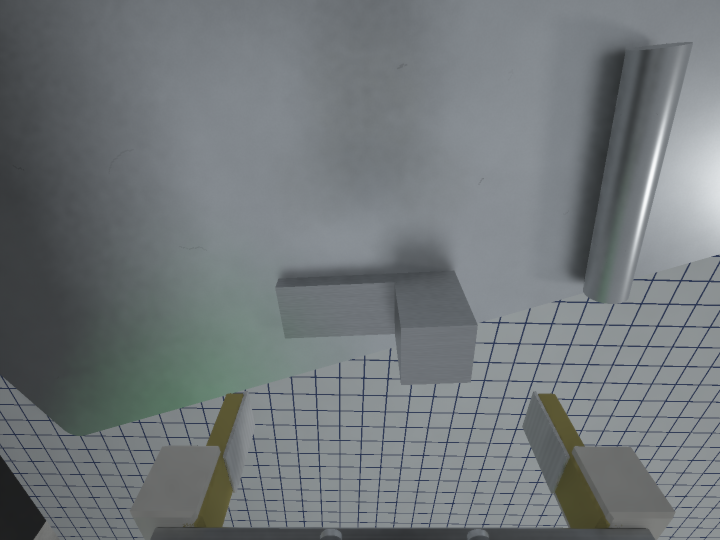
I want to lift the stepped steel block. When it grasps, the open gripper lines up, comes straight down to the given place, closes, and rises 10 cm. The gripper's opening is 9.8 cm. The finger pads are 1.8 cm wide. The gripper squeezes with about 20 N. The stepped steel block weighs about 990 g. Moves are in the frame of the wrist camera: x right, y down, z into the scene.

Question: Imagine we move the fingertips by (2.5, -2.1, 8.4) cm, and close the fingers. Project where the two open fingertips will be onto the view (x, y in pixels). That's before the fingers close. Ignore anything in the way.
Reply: (336, 319) and (506, 319)

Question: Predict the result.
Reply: It's held firmly, and lifts cleanly.
